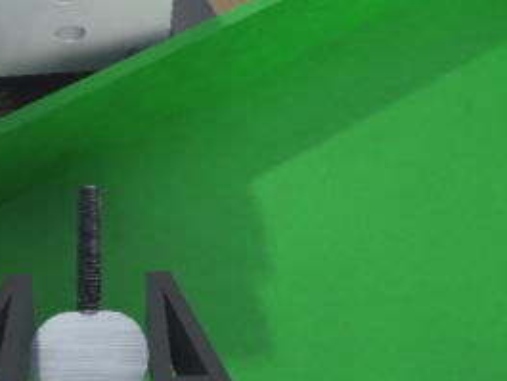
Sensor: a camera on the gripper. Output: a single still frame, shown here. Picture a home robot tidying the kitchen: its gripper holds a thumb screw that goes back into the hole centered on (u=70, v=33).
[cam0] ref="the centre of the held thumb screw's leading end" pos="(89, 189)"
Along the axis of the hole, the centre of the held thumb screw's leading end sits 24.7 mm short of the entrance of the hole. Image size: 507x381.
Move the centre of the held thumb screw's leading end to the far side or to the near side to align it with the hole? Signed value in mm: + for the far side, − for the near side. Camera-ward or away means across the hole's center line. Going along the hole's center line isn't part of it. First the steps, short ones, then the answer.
Tip at (89, 189), hole at (70, 33)
Gap along the axis ≈ 24.7 mm
Pushed straight in, it lands at (82, 57)
Its miss has a component of 24.6 px to the far side
Scale that way ≈ 2.82 px/mm
Offset = 24.6 / 2.82 = 8.7 mm
Final answer: -8.7
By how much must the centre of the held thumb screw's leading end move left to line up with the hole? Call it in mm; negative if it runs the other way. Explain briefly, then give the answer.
Tip at (89, 189), hole at (70, 33)
Gap along the axis ≈ 24.7 mm
Pushed straight in, it lands at (82, 57)
Its miss has a component of 10.6 px right
Scale that way ≈ 5.69 px/mm
Offset = 10.6 / 5.69 = 1.9 mm
Final answer: 1.9
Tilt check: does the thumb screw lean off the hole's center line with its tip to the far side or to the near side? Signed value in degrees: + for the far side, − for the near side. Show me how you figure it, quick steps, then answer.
If it were straight, the thumb screw would be seen about 71° from end-on
It's seen about 71° from end-on
Its rear end leans 71 - 71 = 0°
Final answer: 0
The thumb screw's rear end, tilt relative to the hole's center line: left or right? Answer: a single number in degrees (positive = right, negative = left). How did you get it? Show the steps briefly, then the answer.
Tip at (89, 189)
20 mm back along its center line: (89, 319)
If it were straight, that would be at (95, 319)
The difference has a component of 6.4 px left
At about 6.69 px/mm, that's 6.4 / 6.69 = 1.0 mm
Its rear end leans asin(1.0 / 20) = 3° that way, so its tip points right
Final answer: -3
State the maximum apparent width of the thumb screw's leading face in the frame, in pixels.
24 px
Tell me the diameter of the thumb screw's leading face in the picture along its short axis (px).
8 px
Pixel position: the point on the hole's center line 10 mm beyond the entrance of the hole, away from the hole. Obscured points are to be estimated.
(72, 86)
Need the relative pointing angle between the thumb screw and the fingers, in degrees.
39°
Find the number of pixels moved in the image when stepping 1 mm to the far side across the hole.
3.0
